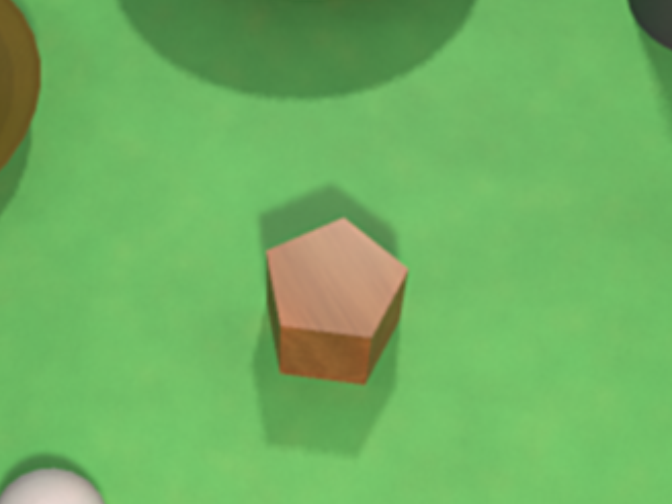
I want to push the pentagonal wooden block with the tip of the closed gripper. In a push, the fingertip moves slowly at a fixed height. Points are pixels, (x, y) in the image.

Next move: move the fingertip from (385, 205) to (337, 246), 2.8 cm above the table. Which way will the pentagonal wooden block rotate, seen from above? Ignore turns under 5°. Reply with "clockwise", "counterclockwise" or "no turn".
counterclockwise
